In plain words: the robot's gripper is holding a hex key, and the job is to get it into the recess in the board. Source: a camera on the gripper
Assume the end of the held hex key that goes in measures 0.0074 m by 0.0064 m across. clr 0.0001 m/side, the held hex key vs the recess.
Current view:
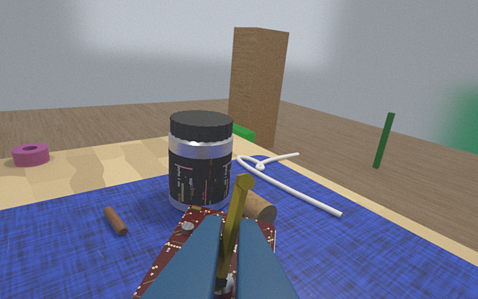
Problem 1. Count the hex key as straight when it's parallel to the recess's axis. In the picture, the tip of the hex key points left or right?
left
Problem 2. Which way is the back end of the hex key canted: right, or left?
It's canted right.
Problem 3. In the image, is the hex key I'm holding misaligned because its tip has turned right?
No
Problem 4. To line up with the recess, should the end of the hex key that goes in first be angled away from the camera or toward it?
away
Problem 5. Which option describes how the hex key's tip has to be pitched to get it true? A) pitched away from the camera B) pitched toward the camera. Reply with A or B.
A
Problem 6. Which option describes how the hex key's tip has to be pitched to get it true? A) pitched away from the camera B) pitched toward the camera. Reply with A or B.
A
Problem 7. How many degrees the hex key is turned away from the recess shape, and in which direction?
10° counterclockwise
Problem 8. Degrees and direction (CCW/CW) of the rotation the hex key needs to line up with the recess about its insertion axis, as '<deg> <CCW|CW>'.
10 CW
